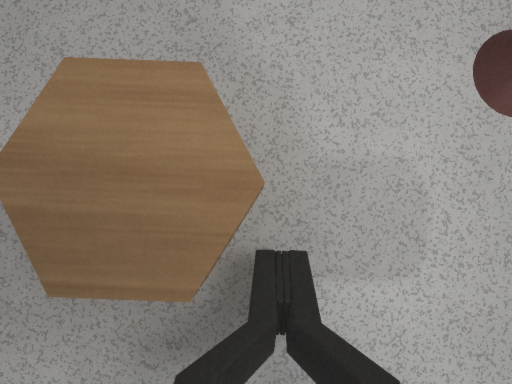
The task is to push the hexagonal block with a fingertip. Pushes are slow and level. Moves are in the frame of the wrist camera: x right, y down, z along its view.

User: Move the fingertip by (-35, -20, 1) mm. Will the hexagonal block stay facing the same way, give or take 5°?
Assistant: Yes
